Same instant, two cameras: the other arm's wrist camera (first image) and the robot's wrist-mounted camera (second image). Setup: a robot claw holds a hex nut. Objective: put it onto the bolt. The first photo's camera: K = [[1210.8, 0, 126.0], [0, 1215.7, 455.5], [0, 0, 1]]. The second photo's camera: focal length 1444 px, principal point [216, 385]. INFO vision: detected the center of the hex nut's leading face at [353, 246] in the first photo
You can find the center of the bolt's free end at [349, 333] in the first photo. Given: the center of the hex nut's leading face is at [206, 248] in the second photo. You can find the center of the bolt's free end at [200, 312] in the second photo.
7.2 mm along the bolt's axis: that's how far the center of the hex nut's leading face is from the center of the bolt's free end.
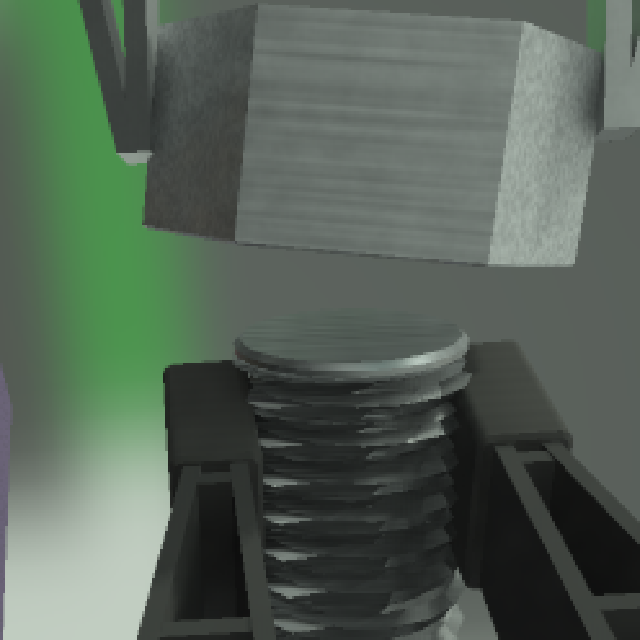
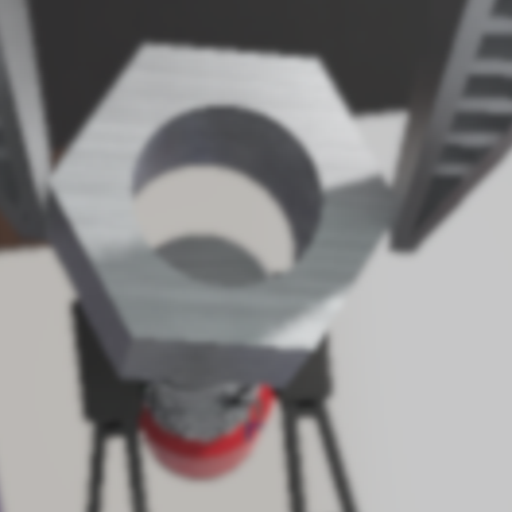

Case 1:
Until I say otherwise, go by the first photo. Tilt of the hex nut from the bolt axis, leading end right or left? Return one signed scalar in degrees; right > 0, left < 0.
-6.8

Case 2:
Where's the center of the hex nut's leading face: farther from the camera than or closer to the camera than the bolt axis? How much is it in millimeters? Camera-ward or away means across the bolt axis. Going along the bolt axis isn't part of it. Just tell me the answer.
7.8 mm farther

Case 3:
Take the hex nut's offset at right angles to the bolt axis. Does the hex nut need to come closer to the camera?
Yes.

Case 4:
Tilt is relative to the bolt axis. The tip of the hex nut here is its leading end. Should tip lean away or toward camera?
away
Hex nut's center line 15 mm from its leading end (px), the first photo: [371, 96]
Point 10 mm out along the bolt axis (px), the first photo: [349, 232]
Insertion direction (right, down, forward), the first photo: [0.06, 0.94, 0.33]
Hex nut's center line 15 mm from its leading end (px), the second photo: [221, 209]
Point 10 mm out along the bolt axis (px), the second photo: [200, 300]
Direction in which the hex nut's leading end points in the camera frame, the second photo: [-0.14, 0.24, 0.96]
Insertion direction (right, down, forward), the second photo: [-0.01, 0.11, 0.99]
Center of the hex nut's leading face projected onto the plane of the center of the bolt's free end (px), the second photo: [206, 258]
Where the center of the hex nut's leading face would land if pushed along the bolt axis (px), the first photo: [352, 315]
